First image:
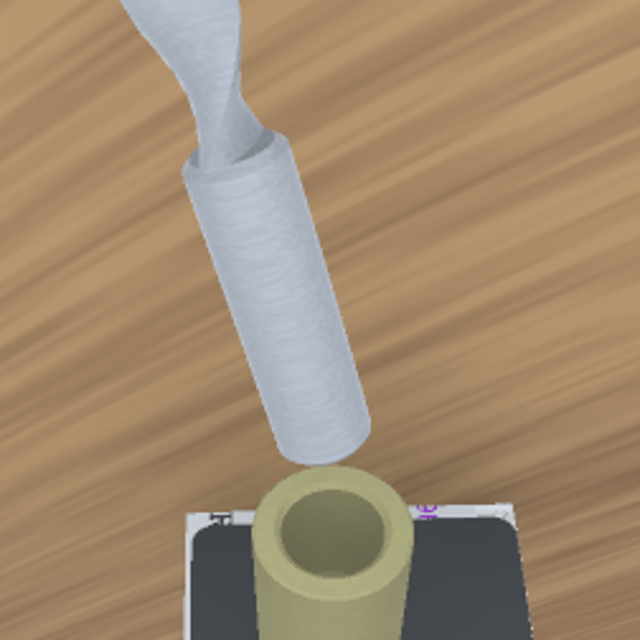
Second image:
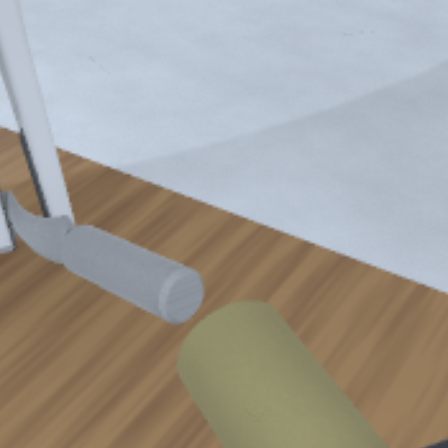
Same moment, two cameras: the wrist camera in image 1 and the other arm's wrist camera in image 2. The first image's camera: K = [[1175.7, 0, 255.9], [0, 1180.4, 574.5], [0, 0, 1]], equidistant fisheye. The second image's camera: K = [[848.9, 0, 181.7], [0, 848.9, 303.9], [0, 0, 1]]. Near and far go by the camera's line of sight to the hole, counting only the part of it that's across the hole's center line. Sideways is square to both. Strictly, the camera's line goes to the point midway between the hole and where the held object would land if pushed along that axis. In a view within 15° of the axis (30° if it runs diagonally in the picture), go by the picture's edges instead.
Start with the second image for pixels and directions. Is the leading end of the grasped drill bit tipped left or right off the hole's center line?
Right

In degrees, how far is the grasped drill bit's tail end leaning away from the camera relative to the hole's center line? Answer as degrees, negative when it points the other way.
6

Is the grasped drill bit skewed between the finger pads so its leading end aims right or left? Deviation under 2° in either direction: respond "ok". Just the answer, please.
Right

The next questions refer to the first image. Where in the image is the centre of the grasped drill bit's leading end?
(326, 440)

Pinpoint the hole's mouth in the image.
(333, 528)

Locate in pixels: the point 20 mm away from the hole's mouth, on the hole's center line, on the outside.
(336, 430)

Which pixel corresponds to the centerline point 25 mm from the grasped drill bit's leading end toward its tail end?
(268, 257)

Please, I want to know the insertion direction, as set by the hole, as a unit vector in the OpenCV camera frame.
[0.04, 0.52, 0.85]

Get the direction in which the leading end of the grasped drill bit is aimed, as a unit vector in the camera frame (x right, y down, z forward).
[0.28, 0.70, 0.66]

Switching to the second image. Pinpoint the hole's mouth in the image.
(229, 346)

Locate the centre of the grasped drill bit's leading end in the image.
(185, 297)

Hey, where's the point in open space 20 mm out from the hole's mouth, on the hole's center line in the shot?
(182, 281)

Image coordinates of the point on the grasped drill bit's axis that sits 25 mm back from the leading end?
(112, 263)

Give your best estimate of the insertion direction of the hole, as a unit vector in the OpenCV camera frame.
[0.41, 0.59, -0.69]

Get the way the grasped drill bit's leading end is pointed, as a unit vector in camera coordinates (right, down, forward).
[0.62, 0.30, -0.73]

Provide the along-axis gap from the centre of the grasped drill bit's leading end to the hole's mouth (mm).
16.6 mm

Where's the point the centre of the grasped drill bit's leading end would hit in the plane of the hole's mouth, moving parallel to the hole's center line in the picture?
(224, 352)

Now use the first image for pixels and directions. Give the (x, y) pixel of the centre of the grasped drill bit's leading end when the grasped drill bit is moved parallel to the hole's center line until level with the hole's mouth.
(325, 521)

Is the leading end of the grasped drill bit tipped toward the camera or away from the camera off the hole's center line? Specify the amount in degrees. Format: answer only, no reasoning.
Toward, 14°

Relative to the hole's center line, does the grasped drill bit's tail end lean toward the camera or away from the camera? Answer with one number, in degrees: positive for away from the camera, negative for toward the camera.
14
